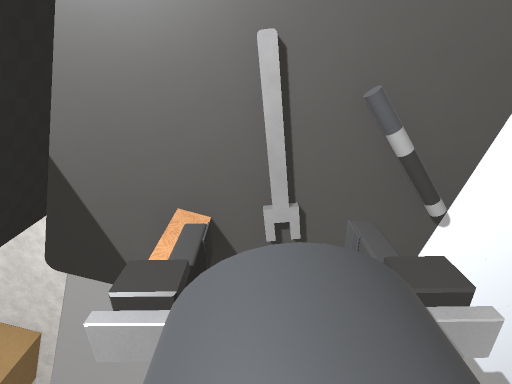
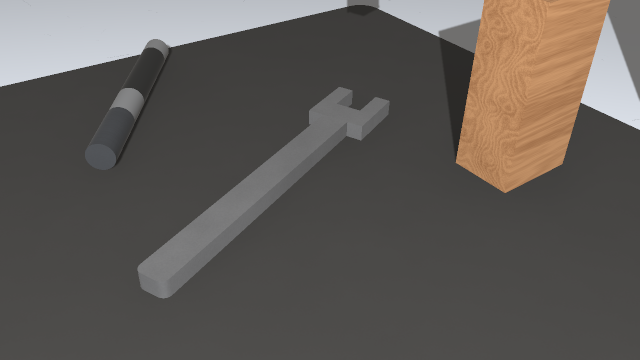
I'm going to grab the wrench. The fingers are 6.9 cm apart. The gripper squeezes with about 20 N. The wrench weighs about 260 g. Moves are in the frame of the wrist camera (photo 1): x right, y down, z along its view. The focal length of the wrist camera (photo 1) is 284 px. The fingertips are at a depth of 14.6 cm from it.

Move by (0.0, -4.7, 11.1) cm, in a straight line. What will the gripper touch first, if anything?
Nothing

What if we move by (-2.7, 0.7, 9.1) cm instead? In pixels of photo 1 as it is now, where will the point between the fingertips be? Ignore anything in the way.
(237, 228)

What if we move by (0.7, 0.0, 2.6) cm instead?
(285, 230)

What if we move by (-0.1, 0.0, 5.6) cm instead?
(270, 224)

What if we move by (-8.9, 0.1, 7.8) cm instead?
(157, 222)

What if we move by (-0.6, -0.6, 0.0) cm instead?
(266, 225)

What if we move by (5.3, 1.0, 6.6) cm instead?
(342, 236)

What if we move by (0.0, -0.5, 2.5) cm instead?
(275, 222)
